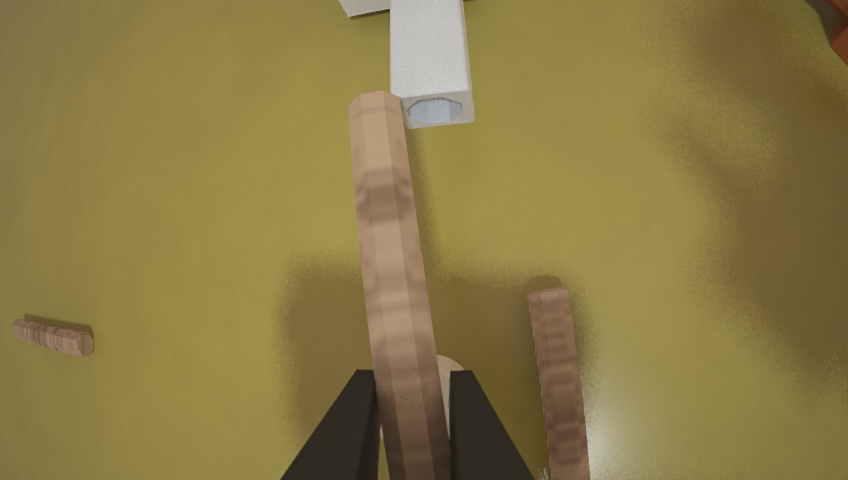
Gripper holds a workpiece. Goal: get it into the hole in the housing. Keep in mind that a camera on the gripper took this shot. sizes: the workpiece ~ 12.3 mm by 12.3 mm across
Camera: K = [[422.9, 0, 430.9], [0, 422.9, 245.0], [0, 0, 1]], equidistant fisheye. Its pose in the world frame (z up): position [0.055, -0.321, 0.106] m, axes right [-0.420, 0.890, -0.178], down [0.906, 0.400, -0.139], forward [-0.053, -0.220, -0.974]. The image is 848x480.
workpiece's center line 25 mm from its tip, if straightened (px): (375, 204)
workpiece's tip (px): (374, 104)
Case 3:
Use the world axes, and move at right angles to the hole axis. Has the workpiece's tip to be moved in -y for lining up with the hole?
no
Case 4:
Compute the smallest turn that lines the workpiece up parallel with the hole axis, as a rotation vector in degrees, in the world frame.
[-3, 6, -7]
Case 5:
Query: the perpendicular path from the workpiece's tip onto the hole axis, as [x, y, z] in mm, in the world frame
[-6.0, 11.5, -10.0]
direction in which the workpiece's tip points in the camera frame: [-0.14, -0.95, 0.28]
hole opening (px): (435, 111)
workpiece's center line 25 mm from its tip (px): (384, 198)
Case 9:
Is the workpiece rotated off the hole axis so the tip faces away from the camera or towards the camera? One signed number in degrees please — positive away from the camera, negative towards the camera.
8.2
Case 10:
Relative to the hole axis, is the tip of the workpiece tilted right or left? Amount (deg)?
5.4 degrees left
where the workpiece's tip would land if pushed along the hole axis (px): (374, 100)
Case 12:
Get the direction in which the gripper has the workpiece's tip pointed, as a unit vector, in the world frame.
[-0.81, -0.57, -0.12]
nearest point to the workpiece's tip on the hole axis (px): (435, 114)
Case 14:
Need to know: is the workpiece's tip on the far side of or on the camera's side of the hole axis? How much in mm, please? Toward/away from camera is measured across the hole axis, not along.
6.9 mm to the camera's side
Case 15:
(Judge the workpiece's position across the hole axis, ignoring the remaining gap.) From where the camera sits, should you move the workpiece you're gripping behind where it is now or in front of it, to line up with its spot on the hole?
Behind
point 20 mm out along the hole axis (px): (438, 184)
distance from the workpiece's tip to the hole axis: 16.4 mm
